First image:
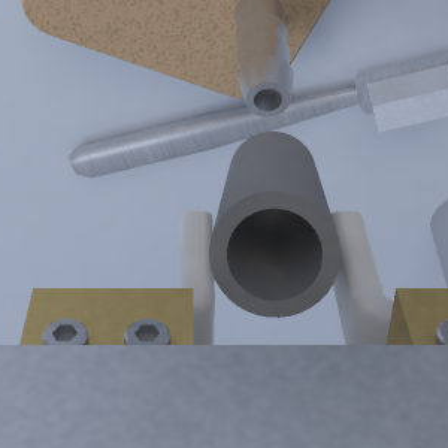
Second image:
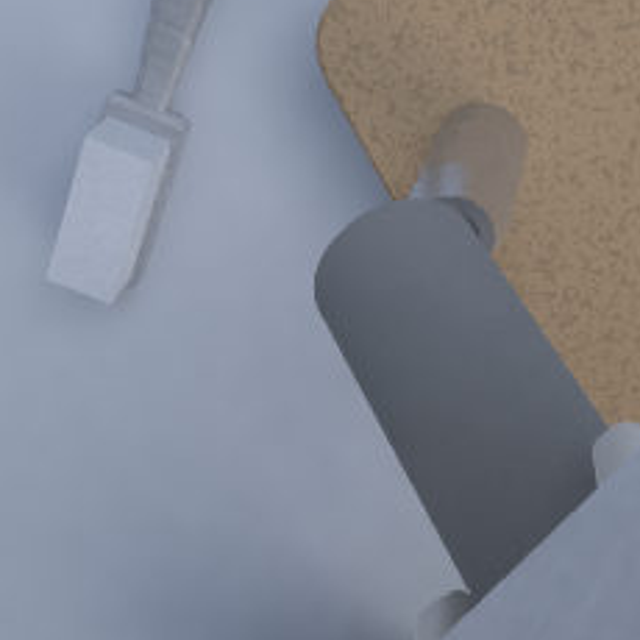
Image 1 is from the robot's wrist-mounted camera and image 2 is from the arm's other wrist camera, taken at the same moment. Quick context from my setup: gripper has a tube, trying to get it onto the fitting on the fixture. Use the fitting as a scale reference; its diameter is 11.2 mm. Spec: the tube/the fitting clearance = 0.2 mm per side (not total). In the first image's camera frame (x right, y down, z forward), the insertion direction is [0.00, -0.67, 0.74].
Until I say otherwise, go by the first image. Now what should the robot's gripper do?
Swing the tube's rear end 33° away from the camera, pivoting on its leading end. Shift the tube 0.6 mm right and 4.4 mm towards the camera. Then guide it straight on.
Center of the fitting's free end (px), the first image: (268, 100)
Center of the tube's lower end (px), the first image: (272, 174)
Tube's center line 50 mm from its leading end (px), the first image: (274, 249)
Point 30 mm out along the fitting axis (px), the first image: (279, 212)
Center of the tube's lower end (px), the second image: (394, 269)
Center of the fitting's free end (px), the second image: (452, 236)
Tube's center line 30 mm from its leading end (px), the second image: (529, 491)
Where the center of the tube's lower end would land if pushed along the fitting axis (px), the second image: (418, 209)
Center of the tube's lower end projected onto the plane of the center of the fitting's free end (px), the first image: (266, 117)
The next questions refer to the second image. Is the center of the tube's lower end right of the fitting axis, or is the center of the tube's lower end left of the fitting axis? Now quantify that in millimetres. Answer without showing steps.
Left, 4.1 mm
